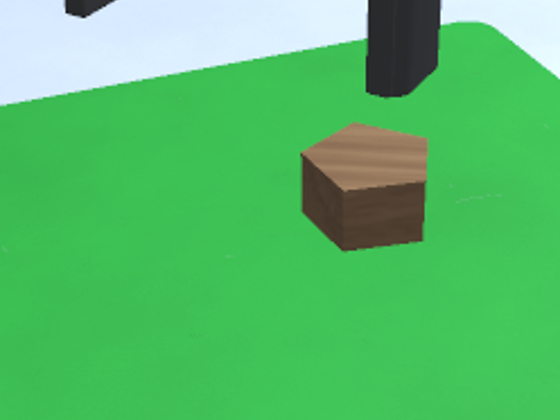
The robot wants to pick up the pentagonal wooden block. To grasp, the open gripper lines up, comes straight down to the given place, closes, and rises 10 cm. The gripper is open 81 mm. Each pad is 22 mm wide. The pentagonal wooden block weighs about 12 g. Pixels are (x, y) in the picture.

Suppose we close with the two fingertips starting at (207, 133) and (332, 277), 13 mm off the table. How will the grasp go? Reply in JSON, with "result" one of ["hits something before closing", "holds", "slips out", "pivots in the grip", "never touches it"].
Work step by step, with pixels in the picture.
Way in: clear.
Between the pads: nothing. They close 4 mm to the side of it.
Answer: {"result": "never touches it"}
